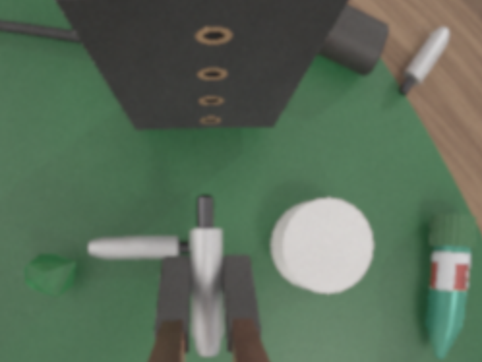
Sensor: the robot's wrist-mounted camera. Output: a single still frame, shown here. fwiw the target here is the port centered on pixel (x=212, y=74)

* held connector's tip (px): [205, 195]
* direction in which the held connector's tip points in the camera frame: [-0.02, -1.00, 0.08]
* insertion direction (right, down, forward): [-0.02, -1.00, 0.06]
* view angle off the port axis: 68 degrees
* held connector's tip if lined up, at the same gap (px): [215, 190]
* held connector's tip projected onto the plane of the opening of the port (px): [202, 89]

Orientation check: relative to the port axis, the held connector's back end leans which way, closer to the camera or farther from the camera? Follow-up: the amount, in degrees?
closer, 1 degree

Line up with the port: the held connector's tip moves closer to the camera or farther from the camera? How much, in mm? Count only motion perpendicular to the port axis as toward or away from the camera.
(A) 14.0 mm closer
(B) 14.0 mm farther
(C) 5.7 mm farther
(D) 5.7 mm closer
A

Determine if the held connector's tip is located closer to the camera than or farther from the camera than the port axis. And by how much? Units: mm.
farther, 14.0 mm
